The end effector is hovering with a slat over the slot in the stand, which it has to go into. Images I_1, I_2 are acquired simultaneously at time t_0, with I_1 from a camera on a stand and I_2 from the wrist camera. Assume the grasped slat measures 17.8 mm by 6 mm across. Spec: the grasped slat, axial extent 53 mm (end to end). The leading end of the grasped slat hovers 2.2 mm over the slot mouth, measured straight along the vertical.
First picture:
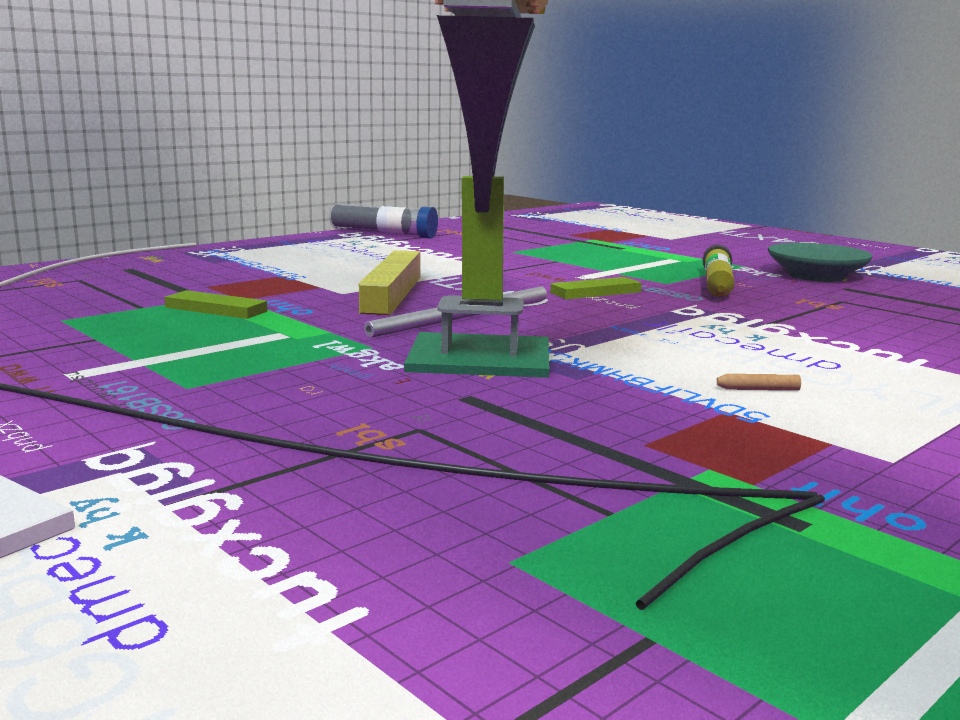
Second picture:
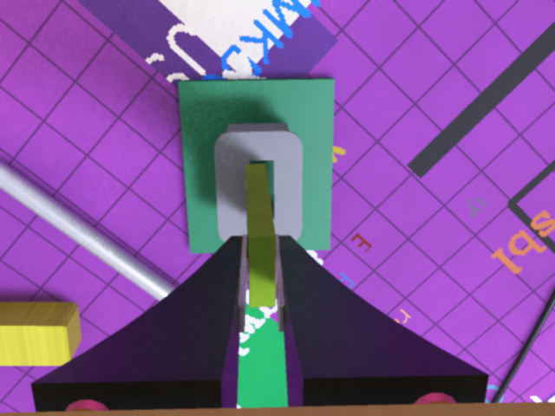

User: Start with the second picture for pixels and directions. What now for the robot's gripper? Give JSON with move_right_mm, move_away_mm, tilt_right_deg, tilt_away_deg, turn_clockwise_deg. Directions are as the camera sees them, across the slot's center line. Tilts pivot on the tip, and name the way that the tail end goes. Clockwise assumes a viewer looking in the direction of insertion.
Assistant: {"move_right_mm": 2.0, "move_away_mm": 0.4, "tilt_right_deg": -1, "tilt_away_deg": -1, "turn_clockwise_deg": -1}
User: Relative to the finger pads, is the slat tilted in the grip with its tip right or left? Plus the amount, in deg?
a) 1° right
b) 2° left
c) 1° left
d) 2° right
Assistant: b
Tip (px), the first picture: (482, 297)
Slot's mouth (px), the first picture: (481, 303)
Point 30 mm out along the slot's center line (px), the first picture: (482, 236)
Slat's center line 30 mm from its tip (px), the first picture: (482, 230)
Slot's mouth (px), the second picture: (262, 190)
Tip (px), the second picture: (255, 191)
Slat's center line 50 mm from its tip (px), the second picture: (261, 266)
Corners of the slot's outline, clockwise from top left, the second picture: (249, 160), (273, 160), (274, 218), (251, 219)
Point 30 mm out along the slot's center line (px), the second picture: (264, 227)
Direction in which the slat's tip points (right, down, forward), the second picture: [-0.06, -0.37, 0.93]
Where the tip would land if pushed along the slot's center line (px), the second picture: (255, 189)
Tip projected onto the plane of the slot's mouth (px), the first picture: (482, 302)
